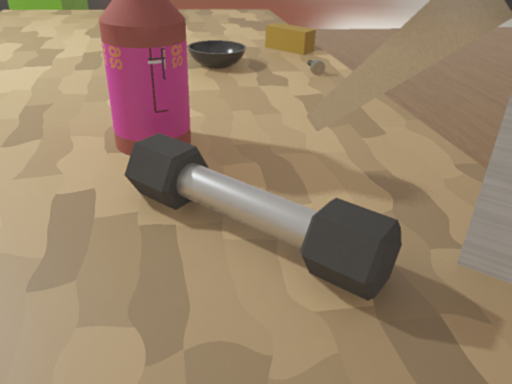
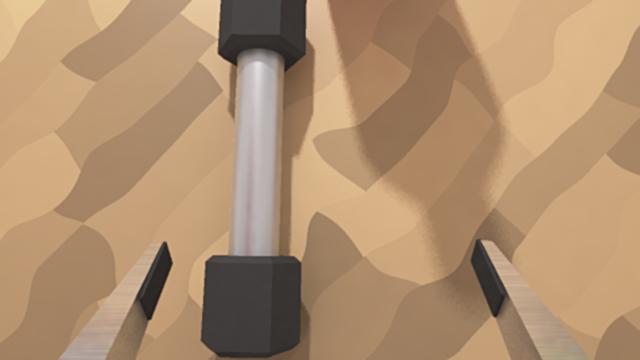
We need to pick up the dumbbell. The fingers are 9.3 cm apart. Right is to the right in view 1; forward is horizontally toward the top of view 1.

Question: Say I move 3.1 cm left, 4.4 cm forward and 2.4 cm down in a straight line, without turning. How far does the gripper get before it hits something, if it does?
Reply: All the way
